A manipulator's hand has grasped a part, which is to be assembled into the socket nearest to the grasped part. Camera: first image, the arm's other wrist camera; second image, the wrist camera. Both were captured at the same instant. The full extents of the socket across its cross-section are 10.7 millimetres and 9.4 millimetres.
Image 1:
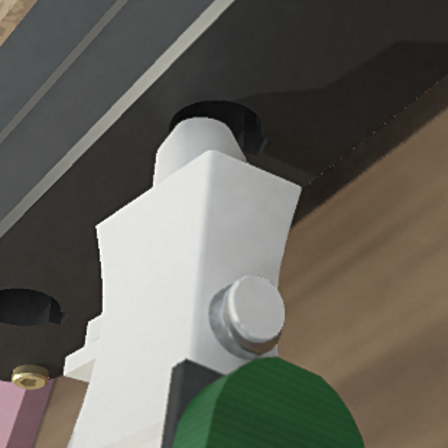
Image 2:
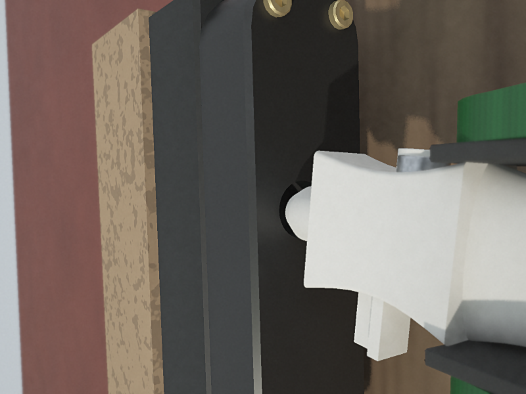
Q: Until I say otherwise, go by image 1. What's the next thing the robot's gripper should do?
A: Swing the part's back end 3° to the right and 5° toward the viewer, pivoting on its tip. Twist it 3° anticlockwise, as seen from its back end. Move the part 1 mm to the right and 1 mm away from the viewer. Then slide it straight in.
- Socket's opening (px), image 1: (216, 129)
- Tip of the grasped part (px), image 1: (203, 133)
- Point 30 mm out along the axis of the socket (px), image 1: (208, 424)
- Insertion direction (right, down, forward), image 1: [-0.06, -0.73, 0.68]
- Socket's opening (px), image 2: (302, 209)
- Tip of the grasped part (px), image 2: (299, 210)
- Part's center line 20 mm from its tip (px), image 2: (401, 234)
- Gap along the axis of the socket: 1 mm
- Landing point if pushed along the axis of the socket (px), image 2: (295, 210)
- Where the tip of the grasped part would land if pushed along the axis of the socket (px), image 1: (203, 124)

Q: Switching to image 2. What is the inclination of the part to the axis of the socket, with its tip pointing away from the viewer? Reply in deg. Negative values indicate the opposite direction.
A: -1
